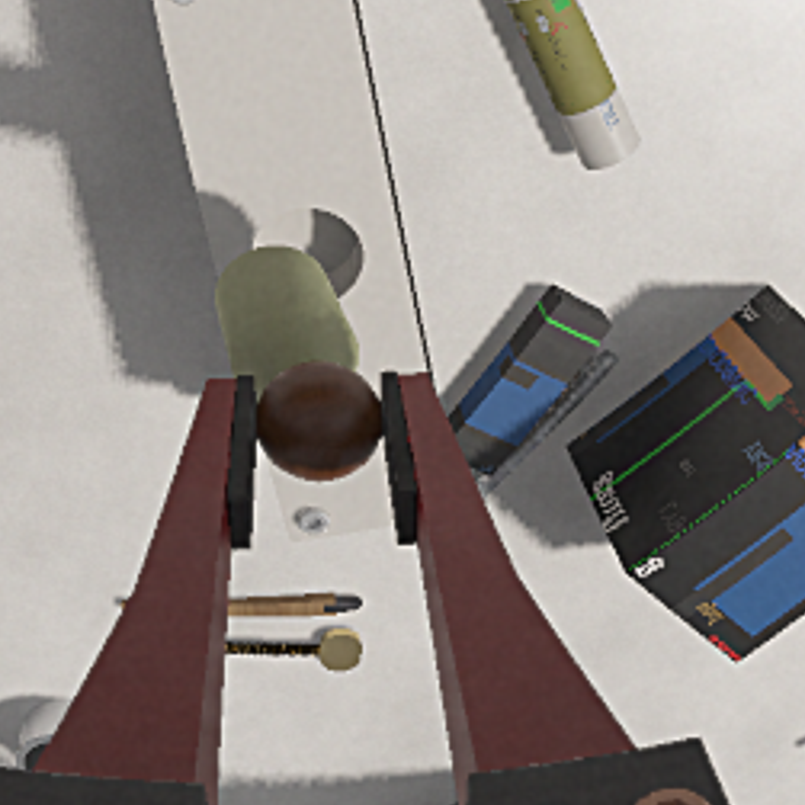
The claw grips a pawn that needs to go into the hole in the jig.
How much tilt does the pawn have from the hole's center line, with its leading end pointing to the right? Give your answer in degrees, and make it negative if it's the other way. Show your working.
Leading end at [271, 294]
30 mm back along its center line: [307, 390]
If it were straight, that would be at [271, 389]
The difference has a component of 35.9 px to the right
At about 7.67 px/mm, that's 35.9 / 7.67 = 4.7 mm
Its tail end leans asin(4.7 / 30) = 9° that way, so its leading end points to the left
=> -9

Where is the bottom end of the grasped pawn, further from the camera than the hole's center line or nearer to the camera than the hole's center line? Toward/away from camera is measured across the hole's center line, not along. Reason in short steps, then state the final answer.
Leading end at [271, 294], hole at [307, 258]
Gap along the axis ≈ 17.6 mm
Pushed straight in, it lands at [272, 250]
Its miss has a component of 8.8 px nearer to the camera
Scale that way ≈ 5.14 px/mm
Offset = 8.8 / 5.14 = 1.7 mm
=> Nearer

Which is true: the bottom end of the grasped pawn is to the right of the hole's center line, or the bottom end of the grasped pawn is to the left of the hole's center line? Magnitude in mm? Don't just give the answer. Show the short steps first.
Leading end at [271, 294], hole at [307, 258]
Gap along the axis ≈ 17.6 mm
Pushed straight in, it lands at [272, 250]
Its miss has a component of 34.9 px to the left
Scale that way ≈ 5.86 px/mm
Offset = 34.9 / 5.86 = 6.0 mm
=> 6.0 mm left

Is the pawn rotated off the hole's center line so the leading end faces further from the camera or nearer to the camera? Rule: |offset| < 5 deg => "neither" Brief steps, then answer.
If it were straight, the pawn would be seen about 26° from end-on
It's seen about 28° from end-on
Its tail end leans 28 - 26 = 2° further from the camera, so its leading end points nearer to the camera
=> neither
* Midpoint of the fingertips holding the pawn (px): [317, 398]
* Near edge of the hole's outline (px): [305, 208]
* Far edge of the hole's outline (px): [308, 307]
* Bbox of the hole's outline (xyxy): [250, 208, 363, 306]
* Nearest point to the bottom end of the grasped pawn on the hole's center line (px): [310, 302]
